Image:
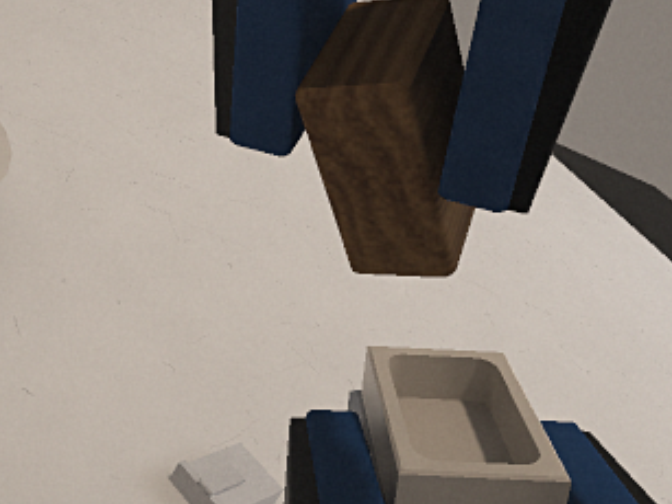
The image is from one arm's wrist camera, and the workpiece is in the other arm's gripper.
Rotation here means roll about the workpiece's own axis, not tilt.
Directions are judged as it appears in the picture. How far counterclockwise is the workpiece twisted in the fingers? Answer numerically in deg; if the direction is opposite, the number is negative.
-1
